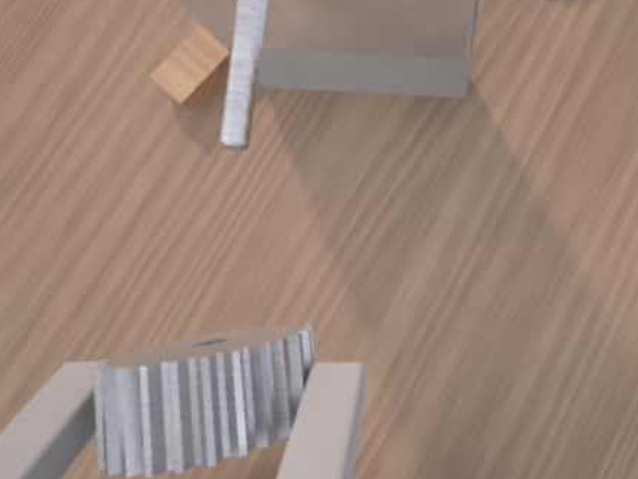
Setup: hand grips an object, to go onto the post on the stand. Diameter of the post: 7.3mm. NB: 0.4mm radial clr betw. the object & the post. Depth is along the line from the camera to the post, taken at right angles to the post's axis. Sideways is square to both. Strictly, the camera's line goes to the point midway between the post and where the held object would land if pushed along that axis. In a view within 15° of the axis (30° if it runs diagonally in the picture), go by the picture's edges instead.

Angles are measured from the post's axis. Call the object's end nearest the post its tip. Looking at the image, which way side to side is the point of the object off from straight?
Left
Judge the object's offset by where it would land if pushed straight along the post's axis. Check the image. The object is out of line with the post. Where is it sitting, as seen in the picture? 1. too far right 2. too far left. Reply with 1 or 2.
1
